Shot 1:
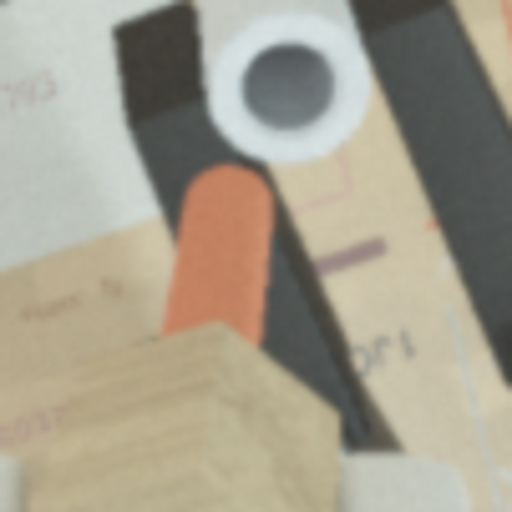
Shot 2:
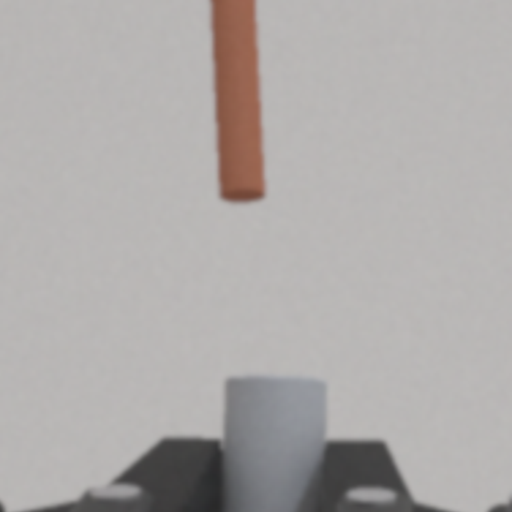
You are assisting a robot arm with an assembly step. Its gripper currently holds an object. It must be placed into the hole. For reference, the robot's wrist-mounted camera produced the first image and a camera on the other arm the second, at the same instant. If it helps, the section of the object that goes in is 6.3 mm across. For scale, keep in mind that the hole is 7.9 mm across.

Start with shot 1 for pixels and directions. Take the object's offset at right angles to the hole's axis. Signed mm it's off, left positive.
5.9 mm

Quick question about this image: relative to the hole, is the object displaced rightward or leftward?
It's displaced leftward.

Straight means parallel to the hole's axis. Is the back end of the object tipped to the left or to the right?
left
